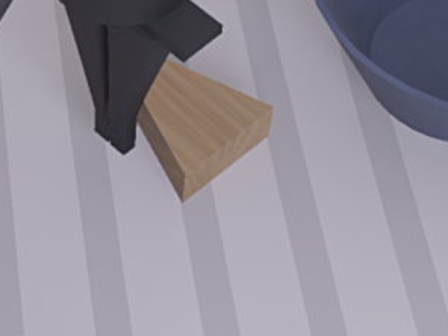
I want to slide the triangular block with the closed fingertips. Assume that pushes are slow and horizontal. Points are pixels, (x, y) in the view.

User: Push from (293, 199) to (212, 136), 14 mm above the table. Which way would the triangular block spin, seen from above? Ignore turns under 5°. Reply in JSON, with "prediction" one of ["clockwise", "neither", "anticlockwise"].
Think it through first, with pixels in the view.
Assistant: In the view, it goes mostly left.
The center of mass is at (185, 117).
The push's line passes through the center of mass.
Pushing left, through the center of mass, slides it with almost no turn.
Answer: {"prediction": "neither"}
